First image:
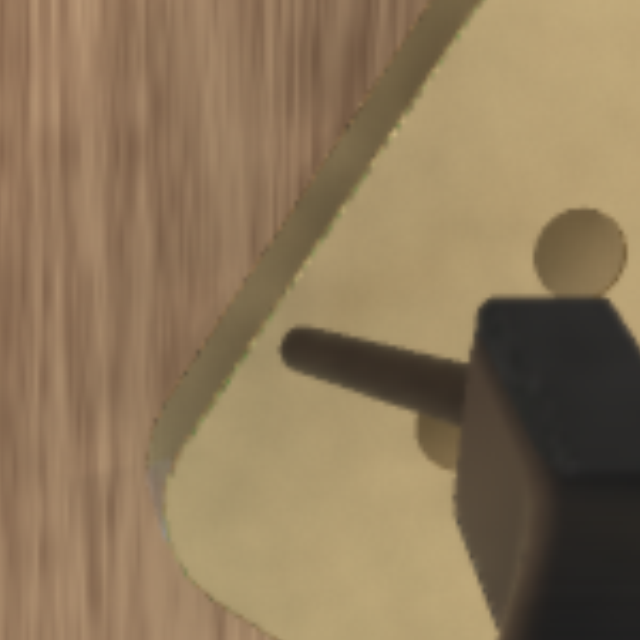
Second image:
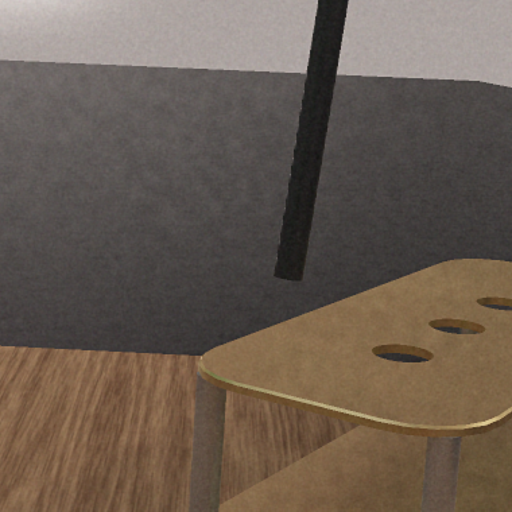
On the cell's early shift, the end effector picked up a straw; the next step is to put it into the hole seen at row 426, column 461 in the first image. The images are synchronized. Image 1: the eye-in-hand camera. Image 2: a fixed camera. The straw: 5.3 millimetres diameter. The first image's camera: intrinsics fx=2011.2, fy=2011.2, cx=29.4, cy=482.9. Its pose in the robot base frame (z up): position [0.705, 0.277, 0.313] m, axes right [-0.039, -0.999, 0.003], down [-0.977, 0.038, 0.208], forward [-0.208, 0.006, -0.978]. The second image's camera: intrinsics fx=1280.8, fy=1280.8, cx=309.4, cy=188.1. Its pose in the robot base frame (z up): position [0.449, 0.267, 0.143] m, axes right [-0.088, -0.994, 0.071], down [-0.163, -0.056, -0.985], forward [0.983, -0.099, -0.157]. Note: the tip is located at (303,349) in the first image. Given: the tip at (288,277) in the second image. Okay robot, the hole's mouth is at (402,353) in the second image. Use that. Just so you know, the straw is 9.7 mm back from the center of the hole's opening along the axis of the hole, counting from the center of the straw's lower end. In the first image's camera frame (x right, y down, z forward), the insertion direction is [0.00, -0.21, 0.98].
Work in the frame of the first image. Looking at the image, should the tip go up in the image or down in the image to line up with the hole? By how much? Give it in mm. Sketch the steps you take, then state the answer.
Tip at (303,349), hole at (461,426)
Gap along the axis ≈ 9.7 mm
Pushed straight in, it lands at (292,337)
Its miss has a component of 89.1 px up in the image
Scale that way ≈ 8.49 px/mm
Offset = 89.1 / 8.49 = 10.5 mm
So: 10.5 mm down
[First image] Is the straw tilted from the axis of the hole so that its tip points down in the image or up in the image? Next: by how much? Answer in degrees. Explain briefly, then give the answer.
Tip at (303,349)
50 mm back along its center line: (436,387)
If it were straight, that would be at (381,431)
The difference has a component of 43.3 px up in the image
At about 11.36 px/mm, that's 43.3 / 11.36 = 3.8 mm
Its tail end leans asin(3.8 / 50) = 4° that way, so its tip points down in the image
So: 4 degrees down
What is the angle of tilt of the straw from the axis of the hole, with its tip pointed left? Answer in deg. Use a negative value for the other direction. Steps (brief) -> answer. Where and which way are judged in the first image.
Tip at (303,349)
50 mm back along its center line: (436,387)
If it were straight, that would be at (381,431)
The difference has a component of 54.4 px right
At about 11.51 px/mm, that's 54.4 / 11.51 = 4.7 mm
Its tail end leans asin(4.7 / 50) = 5° that way, so its tip points left
So: 5
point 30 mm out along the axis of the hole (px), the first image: (523,479)
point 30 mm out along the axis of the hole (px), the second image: (417,181)
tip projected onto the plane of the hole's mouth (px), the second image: (284,330)
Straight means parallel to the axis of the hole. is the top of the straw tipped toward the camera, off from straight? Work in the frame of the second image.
no
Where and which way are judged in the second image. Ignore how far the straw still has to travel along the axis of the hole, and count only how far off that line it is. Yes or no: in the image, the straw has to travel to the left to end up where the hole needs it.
No
